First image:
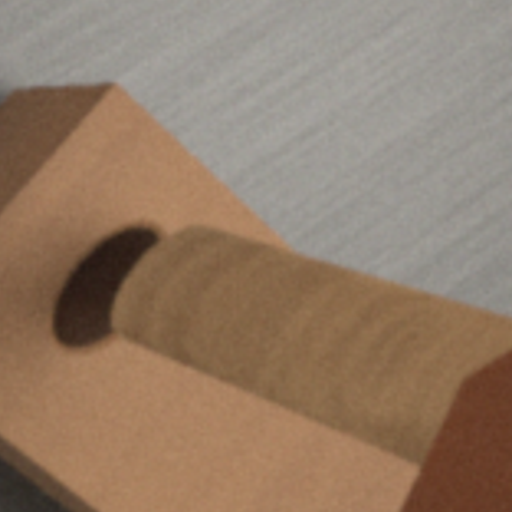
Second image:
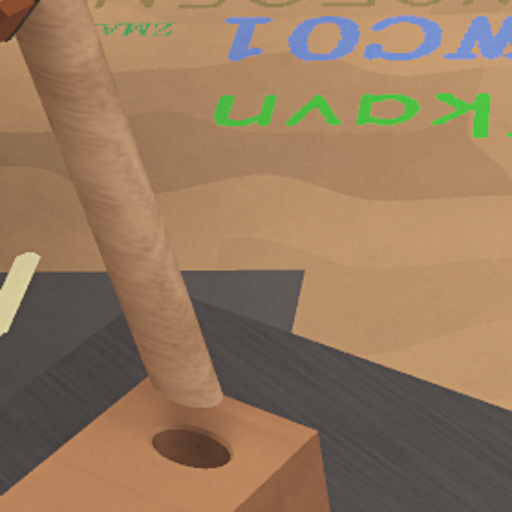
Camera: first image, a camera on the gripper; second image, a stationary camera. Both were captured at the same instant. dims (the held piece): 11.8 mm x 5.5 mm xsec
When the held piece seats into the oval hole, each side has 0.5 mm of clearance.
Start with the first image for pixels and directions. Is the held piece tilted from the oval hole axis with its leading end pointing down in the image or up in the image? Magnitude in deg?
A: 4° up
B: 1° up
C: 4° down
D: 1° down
A
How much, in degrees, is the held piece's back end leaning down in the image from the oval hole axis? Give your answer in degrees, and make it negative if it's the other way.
4
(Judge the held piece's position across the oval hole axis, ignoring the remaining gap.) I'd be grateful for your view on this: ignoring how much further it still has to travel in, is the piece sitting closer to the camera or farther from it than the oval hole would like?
farther
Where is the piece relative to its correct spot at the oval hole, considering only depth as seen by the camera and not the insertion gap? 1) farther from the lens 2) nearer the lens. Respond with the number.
1
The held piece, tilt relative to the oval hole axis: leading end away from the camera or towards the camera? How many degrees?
Towards, 7°
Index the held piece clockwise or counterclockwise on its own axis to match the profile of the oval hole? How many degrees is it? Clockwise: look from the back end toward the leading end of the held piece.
Counterclockwise, 2°
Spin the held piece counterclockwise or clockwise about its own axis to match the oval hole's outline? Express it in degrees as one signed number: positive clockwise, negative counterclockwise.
-2
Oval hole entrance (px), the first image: (110, 287)
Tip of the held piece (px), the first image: (162, 280)
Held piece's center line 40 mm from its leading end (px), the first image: (427, 376)
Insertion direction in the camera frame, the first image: [-0.56, -0.12, 0.82]
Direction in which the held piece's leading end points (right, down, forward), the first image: [-0.63, -0.20, 0.75]
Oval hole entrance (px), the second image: (190, 445)
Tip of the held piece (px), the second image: (187, 389)
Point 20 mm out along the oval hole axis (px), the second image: (163, 328)
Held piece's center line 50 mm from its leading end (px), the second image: (69, 70)
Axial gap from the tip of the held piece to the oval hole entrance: 10.5 mm
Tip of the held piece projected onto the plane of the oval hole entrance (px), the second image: (200, 449)
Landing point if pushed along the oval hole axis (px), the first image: (121, 271)
